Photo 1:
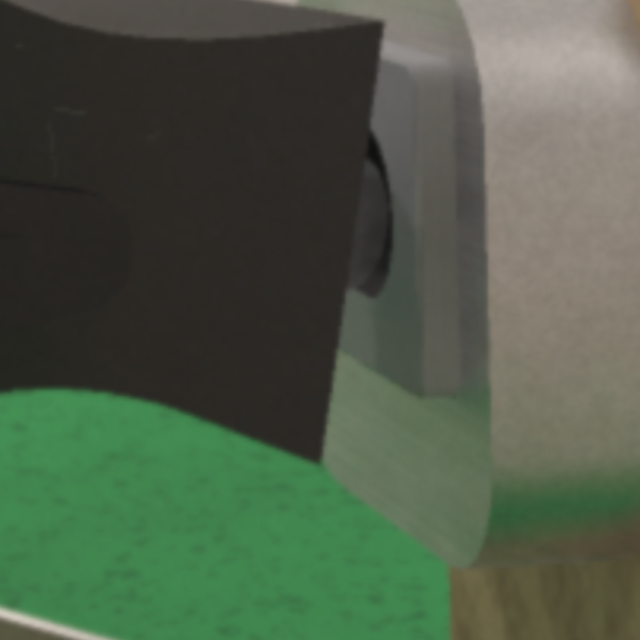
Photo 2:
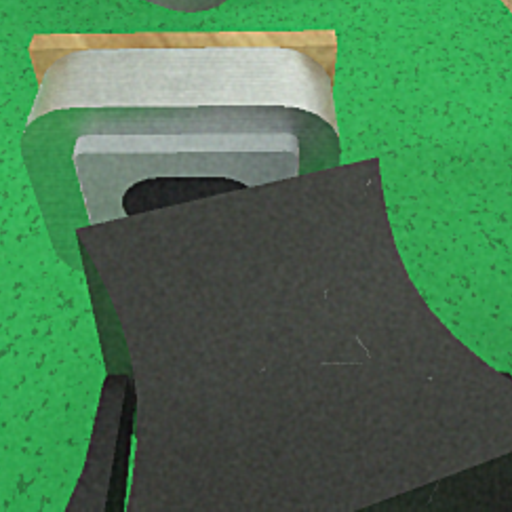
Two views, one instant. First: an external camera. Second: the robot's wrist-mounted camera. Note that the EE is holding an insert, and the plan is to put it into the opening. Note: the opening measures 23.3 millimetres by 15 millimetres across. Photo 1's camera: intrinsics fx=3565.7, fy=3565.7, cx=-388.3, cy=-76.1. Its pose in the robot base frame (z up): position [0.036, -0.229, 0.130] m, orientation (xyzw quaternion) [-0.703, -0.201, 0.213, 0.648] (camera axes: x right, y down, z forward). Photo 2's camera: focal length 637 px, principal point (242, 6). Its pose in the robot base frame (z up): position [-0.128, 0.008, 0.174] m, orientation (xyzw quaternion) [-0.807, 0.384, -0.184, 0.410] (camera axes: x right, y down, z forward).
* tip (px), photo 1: (324, 215)
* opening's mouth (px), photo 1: (350, 202)
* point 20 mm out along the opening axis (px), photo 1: (122, 215)
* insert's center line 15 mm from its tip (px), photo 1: (172, 199)
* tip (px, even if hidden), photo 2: (221, 225)
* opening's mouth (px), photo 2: (190, 205)
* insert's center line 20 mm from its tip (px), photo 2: (257, 328)
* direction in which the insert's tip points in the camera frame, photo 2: [-0.28, -0.41, 0.87]
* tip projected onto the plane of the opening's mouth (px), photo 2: (222, 205)
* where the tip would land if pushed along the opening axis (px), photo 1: (369, 212)
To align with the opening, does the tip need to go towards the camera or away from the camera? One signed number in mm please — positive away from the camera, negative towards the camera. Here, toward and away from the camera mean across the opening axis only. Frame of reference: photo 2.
0
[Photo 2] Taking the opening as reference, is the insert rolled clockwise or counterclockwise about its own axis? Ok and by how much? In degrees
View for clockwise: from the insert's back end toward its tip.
0 deg
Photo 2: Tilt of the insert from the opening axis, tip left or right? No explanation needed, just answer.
left
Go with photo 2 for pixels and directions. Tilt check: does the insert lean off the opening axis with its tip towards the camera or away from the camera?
away
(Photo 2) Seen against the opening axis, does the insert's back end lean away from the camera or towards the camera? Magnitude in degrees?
12 deg towards
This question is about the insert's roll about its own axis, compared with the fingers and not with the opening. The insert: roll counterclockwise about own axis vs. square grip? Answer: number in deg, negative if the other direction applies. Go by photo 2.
+2
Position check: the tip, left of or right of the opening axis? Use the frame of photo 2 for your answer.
right
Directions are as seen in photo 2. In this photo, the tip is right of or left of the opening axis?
right
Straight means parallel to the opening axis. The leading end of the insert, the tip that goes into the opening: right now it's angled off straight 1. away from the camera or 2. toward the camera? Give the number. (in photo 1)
1
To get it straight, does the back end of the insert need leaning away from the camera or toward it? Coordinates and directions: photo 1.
Away from the camera
